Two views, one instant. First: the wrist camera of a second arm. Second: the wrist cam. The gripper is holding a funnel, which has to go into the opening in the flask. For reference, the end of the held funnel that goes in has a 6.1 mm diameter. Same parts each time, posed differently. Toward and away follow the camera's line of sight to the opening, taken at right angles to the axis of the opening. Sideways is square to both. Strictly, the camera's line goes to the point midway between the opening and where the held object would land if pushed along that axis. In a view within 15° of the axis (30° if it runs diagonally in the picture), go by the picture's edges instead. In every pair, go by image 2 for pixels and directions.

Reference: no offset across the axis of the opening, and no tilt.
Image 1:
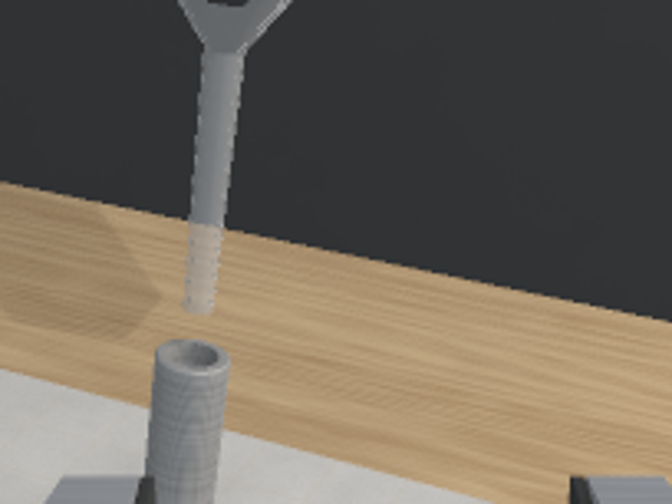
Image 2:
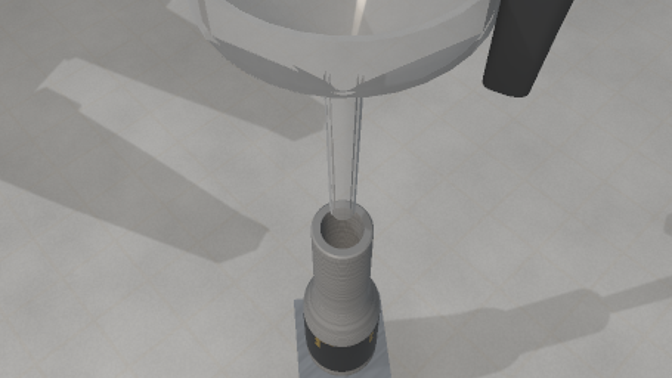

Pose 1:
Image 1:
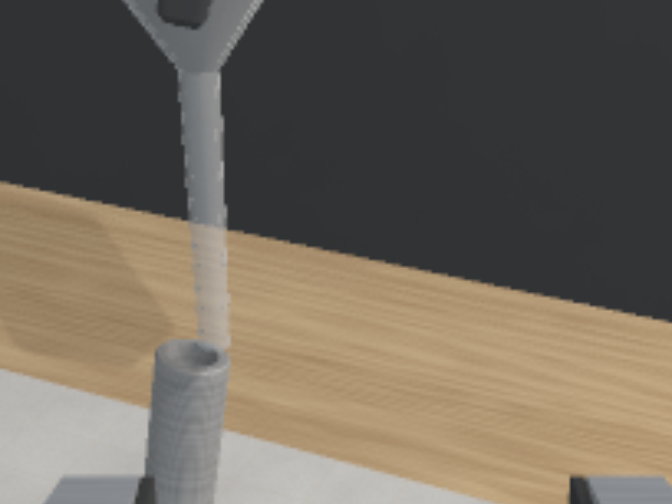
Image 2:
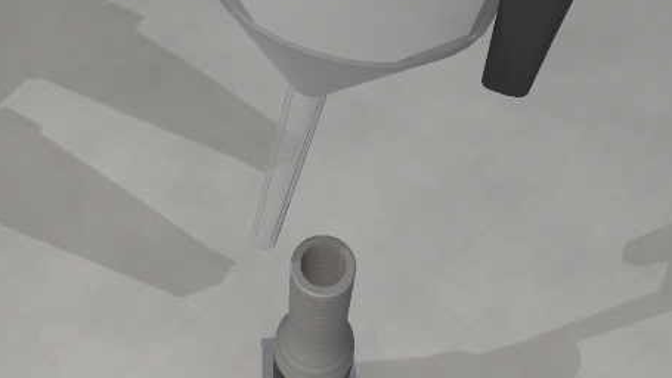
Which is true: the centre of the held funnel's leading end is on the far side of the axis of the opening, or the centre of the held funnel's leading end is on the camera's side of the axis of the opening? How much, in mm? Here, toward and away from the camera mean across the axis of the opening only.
far side, 1 mm
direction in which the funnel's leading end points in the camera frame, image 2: [-0.21, 0.73, 0.65]

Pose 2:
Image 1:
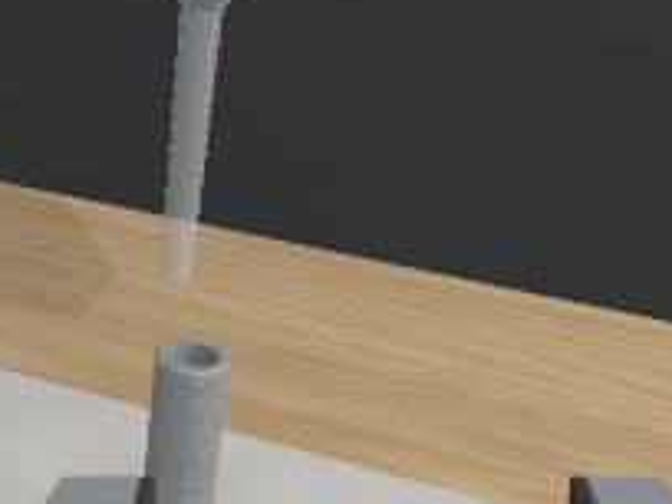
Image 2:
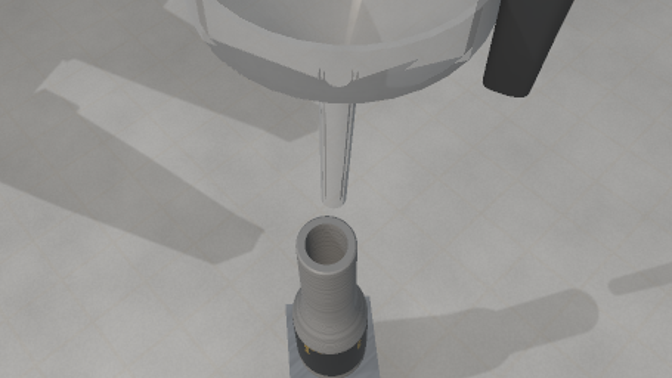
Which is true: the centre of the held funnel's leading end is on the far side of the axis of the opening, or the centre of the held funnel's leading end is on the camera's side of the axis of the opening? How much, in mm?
far side, 4 mm
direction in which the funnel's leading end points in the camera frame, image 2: [-0.01, 0.61, 0.79]

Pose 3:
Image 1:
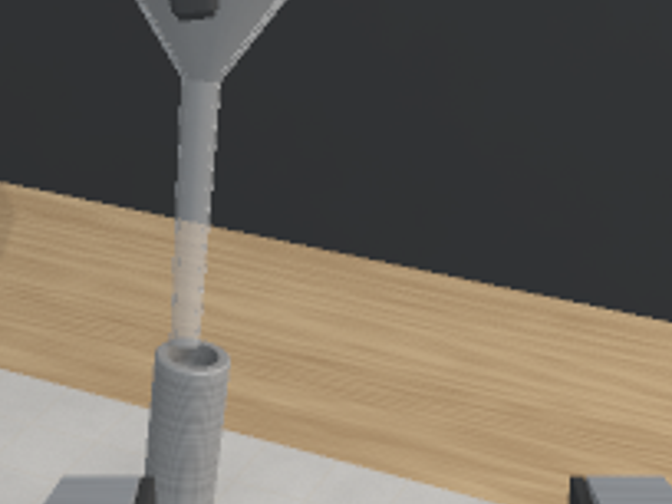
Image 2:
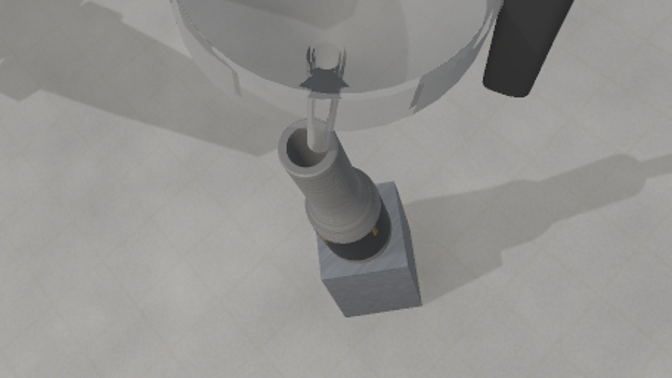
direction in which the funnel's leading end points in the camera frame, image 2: [-0.03, 0.44, 0.90]

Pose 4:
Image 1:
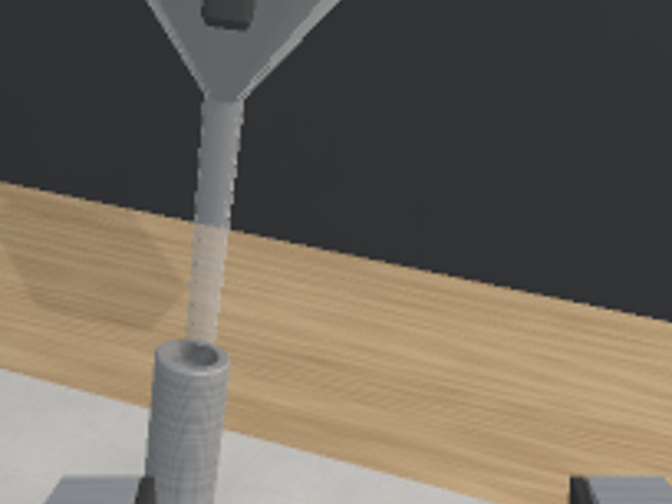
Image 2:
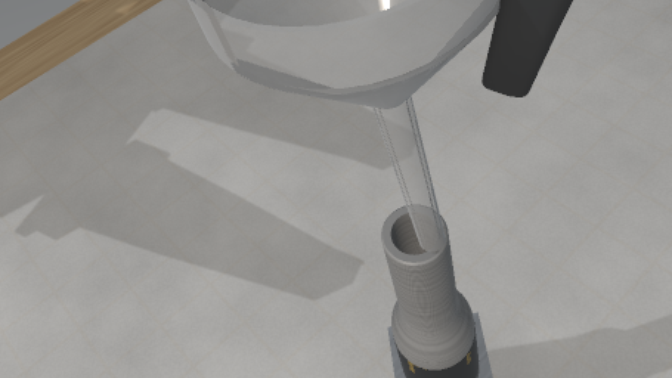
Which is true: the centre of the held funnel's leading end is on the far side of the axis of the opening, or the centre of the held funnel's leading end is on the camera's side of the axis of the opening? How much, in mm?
camera's side, 3 mm
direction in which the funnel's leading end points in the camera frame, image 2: [0.24, 0.70, 0.67]

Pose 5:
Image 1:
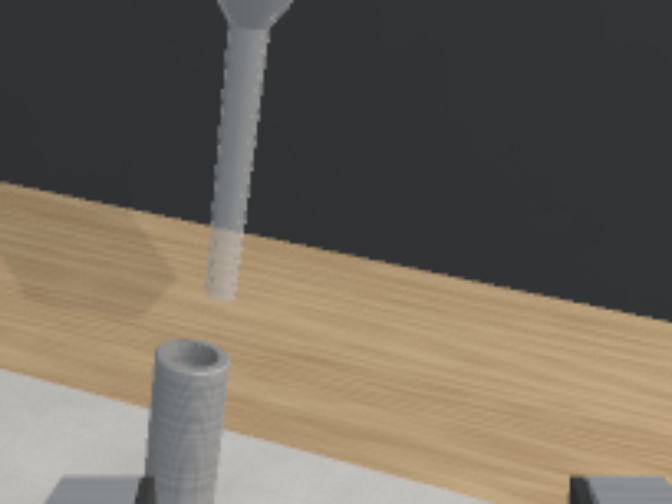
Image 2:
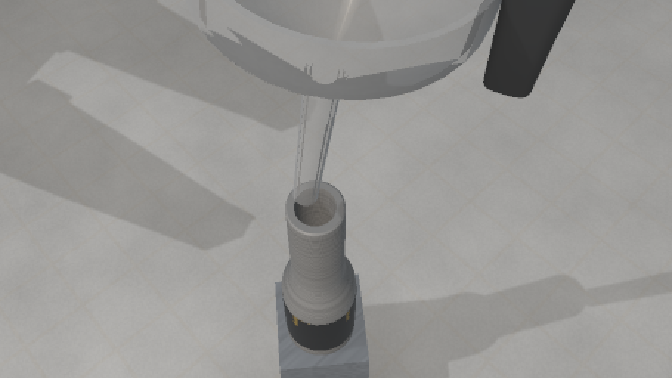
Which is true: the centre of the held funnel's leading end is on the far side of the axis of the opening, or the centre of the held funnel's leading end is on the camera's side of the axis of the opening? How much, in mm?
camera's side, 3 mm
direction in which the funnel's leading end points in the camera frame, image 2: [-0.09, 0.61, 0.79]
